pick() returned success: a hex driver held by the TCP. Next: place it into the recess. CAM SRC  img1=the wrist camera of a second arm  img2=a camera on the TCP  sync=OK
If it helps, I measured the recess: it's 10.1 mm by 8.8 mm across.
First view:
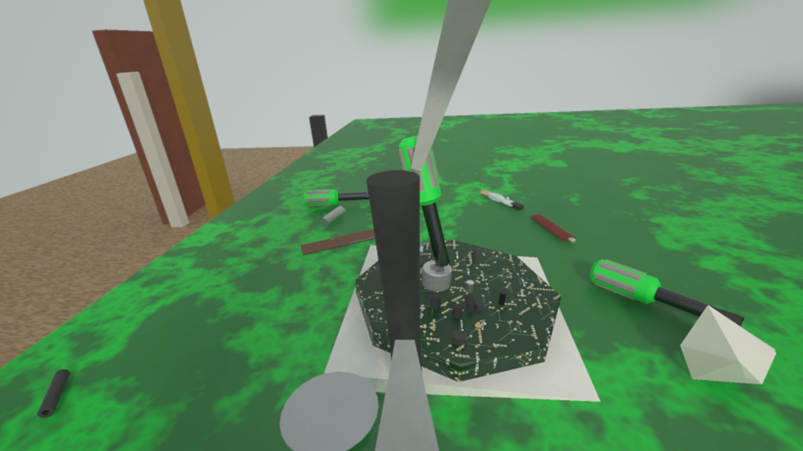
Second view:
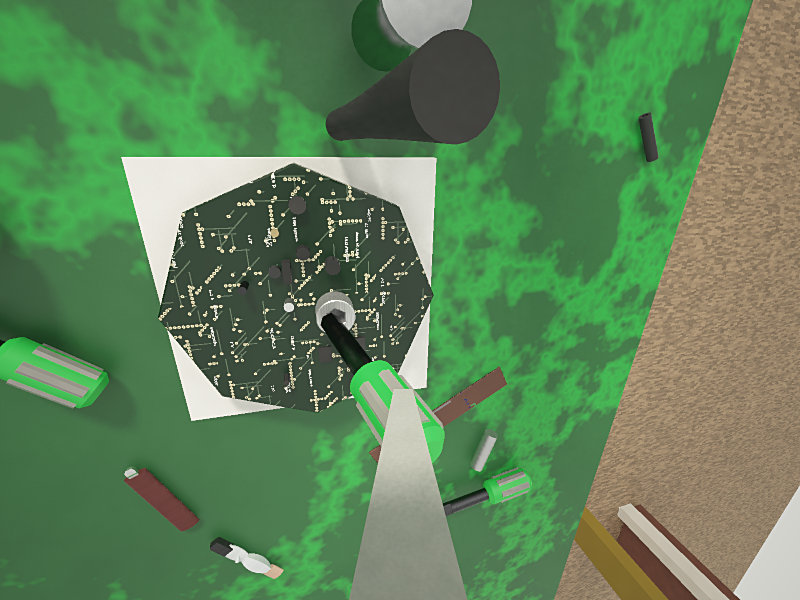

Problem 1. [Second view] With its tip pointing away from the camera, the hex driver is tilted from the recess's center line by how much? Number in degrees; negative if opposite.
-10
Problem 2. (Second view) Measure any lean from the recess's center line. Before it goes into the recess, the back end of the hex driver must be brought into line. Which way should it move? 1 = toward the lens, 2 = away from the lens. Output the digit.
1
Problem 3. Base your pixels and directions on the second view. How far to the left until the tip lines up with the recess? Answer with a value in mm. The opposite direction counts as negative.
-3.5
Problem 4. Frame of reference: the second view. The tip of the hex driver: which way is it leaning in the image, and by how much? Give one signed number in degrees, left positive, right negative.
16°
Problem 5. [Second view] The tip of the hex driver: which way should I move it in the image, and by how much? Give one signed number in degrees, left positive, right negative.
-16°
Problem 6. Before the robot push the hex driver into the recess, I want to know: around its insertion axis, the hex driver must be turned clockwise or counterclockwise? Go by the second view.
Counterclockwise
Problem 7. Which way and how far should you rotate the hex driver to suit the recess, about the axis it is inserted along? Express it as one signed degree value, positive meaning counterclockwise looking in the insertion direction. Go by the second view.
+17°
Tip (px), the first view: [443, 264]
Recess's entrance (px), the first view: [437, 267]
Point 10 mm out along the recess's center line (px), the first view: [438, 254]
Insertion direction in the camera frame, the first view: [-0.03, 0.90, 0.44]
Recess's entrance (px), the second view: [336, 318]
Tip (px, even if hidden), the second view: [328, 320]
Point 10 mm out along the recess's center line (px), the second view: [337, 327]
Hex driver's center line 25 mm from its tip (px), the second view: [349, 349]
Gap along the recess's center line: 2.9 mm
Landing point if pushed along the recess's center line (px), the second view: [328, 317]
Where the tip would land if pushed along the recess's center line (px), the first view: [442, 268]
